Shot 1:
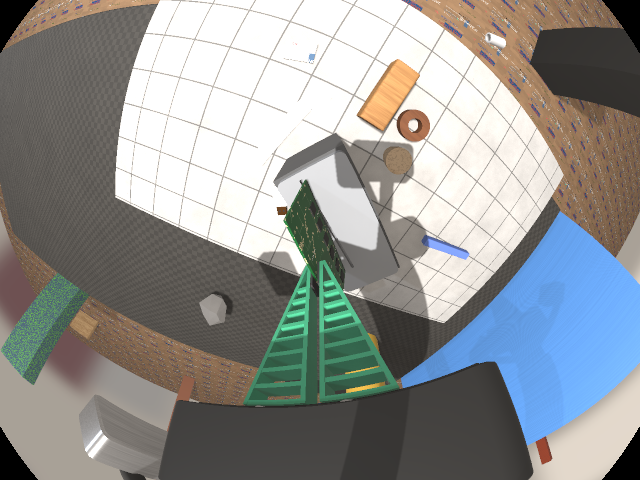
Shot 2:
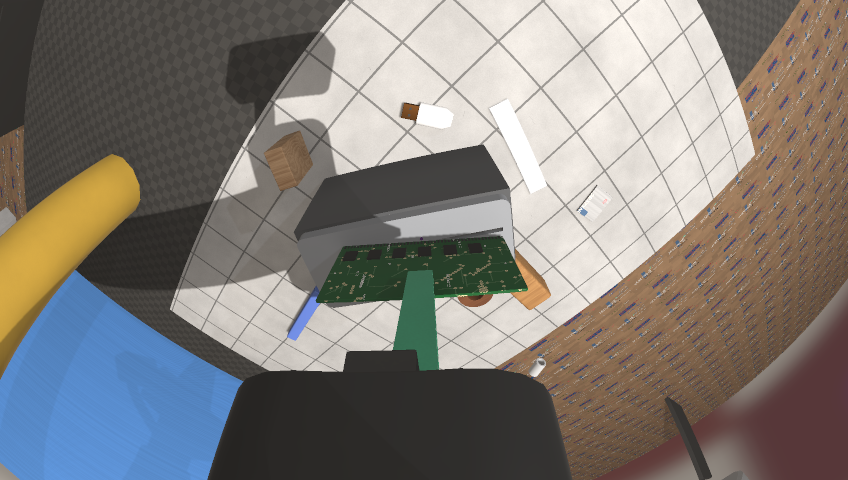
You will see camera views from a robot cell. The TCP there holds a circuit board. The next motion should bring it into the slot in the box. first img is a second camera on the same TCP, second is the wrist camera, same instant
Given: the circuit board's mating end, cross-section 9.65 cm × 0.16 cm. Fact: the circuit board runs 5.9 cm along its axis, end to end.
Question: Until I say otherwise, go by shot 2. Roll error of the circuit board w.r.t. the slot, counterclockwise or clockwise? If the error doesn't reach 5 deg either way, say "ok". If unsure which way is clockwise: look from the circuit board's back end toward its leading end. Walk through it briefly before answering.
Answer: Across its leading end, its midline runs from (347, 247) to (498, 237)
Matched to the slot, that would run from (349, 256) to (497, 227)
So it's rolled about 8° clockwise
Answer: Clockwise
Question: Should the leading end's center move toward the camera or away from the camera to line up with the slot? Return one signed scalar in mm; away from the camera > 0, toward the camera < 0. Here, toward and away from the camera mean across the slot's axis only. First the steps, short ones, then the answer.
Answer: Shot 2: leading end at (422, 242), slot at (422, 244)
Shot 1: leading end at (327, 230), slot at (329, 228)
Let g be the gap along the axis, d the offset away from shot 2's camera, and s the offset to the right in shot 2
s ≈ -0.5 mm
In shot 2 it looks -1.2 mm out along the axis: 0.56 g + 0.83 d = -1.2
In shot 1 it looks -2.0 mm across the axis (right is positive): 0.97 d - 0.22 s = -2.0
Solving: g = 1.1 mm, d = -2.2 mm
Answer: 2.2
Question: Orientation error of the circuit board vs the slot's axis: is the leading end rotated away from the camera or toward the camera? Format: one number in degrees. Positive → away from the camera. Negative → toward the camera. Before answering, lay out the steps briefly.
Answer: If it were straight, the circuit board would be seen about 34° from end-on
It's seen about 24° from end-on
Its back end leans 34 - 24 = 10° toward the camera, so its leading end points away from the camera
Answer: 10
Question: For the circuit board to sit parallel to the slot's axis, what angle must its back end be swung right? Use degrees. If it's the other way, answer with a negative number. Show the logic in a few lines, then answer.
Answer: Leading end at (422, 242)
30 mm back along its center line: (421, 266)
If it were straight, that would be at (422, 274)
The difference has a component of 1.5 px left
At about 1.93 px/mm, that's 1.5 / 1.93 = 0.8 mm
Its back end leans asin(0.8 / 30) = 2° that way, so its leading end points right
Answer: 2
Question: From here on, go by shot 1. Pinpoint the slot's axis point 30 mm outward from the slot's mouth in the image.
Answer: (331, 248)
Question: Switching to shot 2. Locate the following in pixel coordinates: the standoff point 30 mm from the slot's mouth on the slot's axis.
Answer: (424, 275)
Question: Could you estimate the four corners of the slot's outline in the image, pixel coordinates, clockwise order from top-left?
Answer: (348, 256), (500, 227), (500, 231), (349, 259)
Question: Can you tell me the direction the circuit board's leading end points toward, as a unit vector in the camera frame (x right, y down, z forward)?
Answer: [0.01, -0.41, 0.91]
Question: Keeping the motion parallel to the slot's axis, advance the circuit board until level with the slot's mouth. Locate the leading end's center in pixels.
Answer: (422, 241)
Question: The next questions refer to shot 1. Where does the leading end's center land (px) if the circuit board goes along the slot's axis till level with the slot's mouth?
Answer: (327, 229)
